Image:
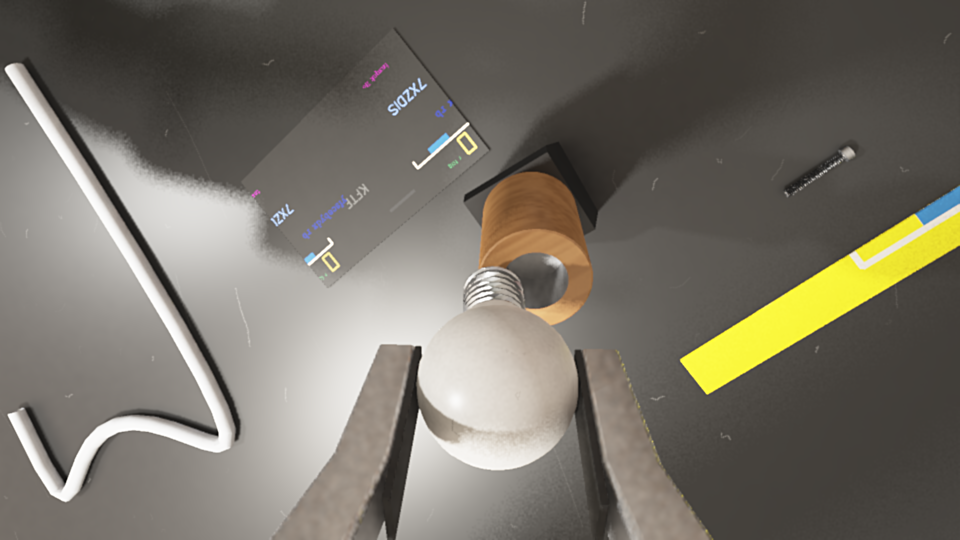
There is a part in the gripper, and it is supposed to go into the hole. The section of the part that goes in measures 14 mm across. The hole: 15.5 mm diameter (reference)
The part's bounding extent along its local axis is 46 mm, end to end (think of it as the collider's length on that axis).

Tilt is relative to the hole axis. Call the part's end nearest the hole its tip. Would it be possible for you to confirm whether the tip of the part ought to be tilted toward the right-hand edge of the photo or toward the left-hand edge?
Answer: It ought to be tilted toward the right-hand edge.

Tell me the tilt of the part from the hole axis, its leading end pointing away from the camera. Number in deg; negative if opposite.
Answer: -1
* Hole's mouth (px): (535, 281)
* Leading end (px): (493, 290)
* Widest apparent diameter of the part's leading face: 58 px
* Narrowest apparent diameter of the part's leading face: 48 px
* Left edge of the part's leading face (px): (464, 291)
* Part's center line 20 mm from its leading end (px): (495, 345)
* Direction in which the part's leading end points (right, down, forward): [0.00, -0.52, 0.85]
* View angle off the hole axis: 31°
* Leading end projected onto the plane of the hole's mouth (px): (493, 282)
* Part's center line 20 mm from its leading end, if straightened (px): (491, 343)
